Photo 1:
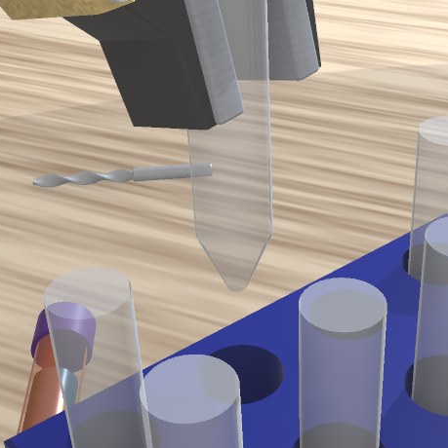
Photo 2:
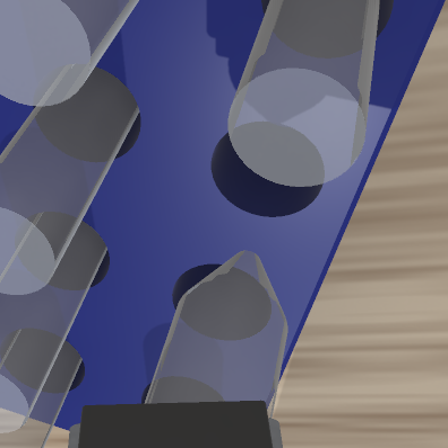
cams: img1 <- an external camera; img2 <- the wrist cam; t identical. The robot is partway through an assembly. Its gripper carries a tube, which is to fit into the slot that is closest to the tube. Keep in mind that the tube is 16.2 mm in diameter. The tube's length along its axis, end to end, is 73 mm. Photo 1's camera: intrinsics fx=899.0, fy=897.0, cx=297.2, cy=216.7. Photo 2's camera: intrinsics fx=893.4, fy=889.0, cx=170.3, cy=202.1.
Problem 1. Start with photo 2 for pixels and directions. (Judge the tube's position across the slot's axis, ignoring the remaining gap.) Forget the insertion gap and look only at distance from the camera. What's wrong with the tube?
Too far from the camera.
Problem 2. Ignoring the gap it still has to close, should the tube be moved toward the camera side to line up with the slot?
Yes
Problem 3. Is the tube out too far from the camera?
Yes
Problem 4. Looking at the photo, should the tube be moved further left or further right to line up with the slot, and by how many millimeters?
Further left, 0.7 mm
